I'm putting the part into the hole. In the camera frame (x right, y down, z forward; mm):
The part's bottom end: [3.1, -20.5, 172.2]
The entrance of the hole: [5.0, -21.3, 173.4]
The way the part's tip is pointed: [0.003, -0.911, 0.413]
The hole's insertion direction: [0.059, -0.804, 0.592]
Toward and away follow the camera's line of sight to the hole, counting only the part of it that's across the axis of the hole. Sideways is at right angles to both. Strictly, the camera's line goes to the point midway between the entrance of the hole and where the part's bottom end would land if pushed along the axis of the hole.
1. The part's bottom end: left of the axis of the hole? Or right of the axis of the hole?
Left
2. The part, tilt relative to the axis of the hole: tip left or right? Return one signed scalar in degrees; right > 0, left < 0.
-3
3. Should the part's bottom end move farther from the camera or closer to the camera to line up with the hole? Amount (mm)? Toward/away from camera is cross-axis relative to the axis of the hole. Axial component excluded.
Farther, 0.4 mm
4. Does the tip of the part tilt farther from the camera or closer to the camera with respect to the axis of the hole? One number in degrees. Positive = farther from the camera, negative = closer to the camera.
-12
